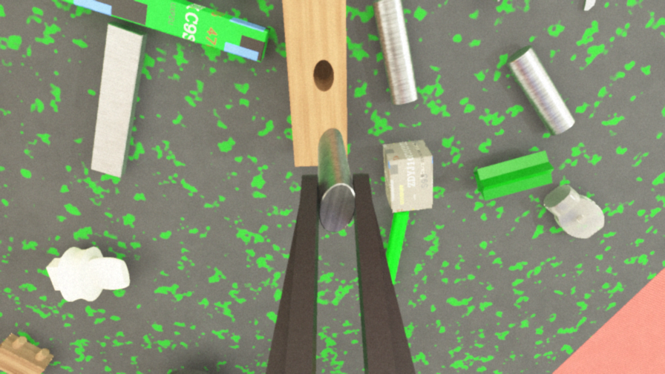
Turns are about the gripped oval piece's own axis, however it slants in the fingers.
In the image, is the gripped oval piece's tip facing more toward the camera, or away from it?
away
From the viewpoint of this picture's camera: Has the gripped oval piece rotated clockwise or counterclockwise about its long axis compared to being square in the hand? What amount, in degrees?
clockwise, 14°
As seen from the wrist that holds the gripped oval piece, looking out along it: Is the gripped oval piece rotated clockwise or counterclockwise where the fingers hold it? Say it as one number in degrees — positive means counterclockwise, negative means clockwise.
-14
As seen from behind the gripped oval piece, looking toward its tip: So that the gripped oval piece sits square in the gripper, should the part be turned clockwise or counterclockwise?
counterclockwise
